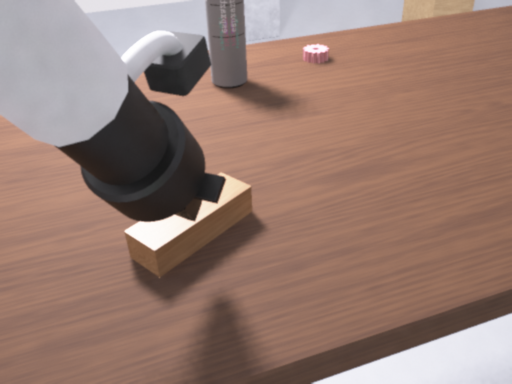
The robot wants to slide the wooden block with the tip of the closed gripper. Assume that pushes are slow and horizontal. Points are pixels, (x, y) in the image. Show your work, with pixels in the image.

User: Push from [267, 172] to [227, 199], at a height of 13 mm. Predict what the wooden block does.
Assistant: Center of mass: [193, 220]
The line of the push goes through the center of mass.
That leaves almost no lever to turn it.
Answer: It slides along with almost no turn.
